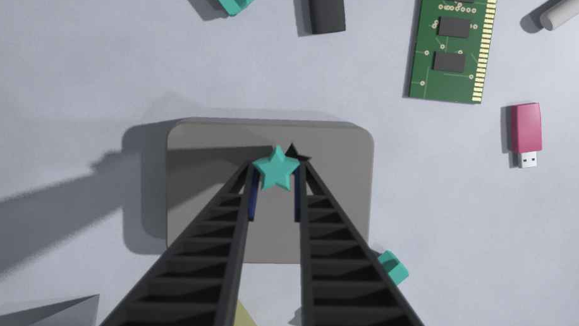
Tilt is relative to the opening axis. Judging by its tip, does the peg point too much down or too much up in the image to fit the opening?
down
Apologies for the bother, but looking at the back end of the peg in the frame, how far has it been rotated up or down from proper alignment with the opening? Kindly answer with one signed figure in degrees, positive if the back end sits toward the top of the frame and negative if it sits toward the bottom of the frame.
+7°
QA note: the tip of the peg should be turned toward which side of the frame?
Left
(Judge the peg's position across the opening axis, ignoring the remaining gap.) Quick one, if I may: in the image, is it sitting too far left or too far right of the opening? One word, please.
left
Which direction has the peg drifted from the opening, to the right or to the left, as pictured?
It has drifted to the left.
